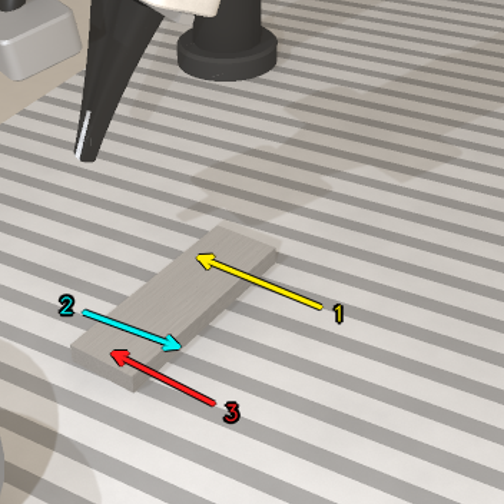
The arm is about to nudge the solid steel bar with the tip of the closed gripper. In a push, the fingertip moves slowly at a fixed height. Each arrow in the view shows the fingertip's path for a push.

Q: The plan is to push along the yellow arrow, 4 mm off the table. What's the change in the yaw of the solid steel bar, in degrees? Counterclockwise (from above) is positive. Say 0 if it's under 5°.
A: 30
